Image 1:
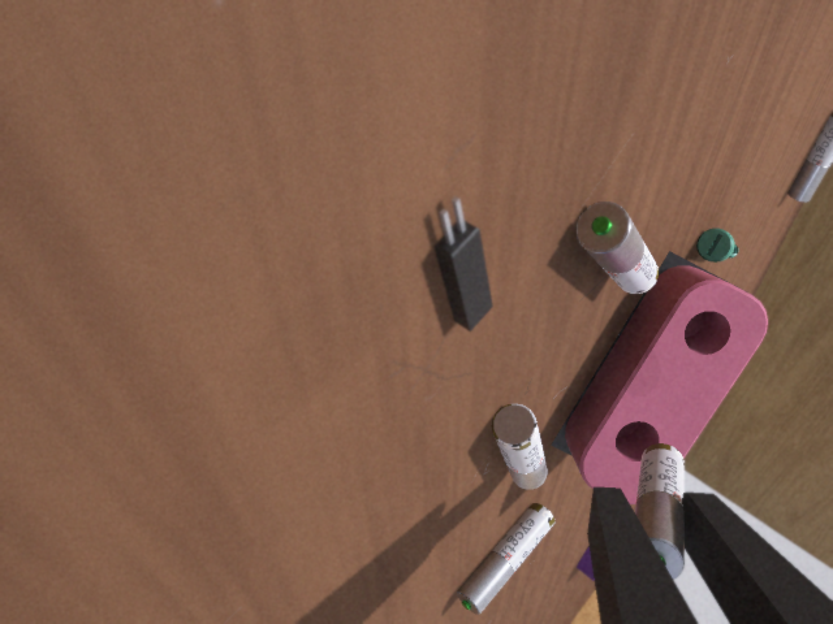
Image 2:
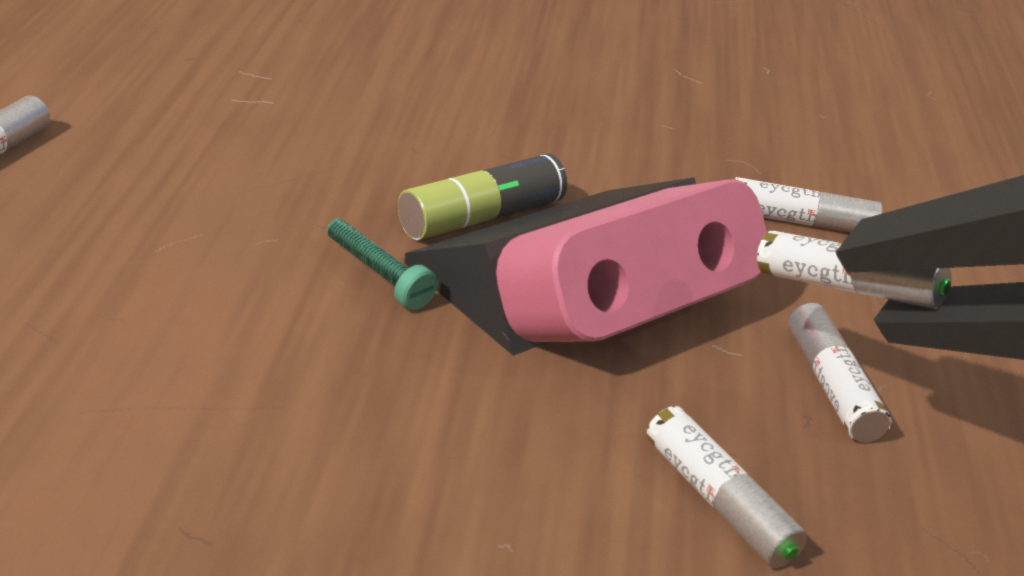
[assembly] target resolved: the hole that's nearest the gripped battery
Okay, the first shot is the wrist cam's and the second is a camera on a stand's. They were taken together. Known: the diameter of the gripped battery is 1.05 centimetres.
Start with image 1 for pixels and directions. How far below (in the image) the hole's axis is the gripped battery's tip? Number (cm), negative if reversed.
-0.4
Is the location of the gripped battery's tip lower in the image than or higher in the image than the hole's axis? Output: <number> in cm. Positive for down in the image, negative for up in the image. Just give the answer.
-0.4
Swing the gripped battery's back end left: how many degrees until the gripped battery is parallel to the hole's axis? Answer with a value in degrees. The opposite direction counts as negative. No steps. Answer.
-19.7
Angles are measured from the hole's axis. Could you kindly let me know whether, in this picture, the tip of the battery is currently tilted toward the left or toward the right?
The tip is tilted toward the right.
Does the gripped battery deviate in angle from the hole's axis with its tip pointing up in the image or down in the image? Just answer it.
up
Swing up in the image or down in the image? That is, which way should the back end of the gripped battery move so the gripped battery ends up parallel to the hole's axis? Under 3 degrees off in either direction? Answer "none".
none
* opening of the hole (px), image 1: (637, 441)
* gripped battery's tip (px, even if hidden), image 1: (662, 461)
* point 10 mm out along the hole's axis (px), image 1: (648, 457)
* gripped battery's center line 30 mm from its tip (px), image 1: (658, 523)
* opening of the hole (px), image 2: (716, 246)
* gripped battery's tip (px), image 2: (767, 251)
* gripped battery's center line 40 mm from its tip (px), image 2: (925, 282)
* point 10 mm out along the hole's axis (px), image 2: (744, 244)
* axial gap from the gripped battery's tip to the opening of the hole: 2.1 cm
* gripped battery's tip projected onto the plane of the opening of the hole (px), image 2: (707, 256)
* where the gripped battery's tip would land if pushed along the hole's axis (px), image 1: (638, 428)
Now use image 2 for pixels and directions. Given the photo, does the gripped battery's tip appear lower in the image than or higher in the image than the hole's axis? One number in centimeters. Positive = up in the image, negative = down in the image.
-0.2
